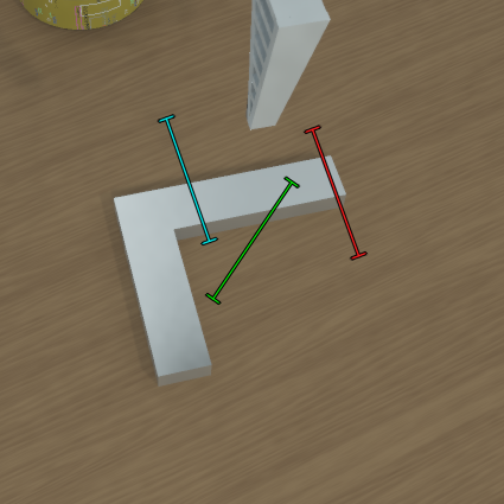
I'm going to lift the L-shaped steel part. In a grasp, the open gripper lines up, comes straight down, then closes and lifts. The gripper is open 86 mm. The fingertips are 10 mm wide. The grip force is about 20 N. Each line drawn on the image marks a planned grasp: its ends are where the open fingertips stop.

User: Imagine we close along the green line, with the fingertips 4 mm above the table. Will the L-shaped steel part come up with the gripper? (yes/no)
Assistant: no
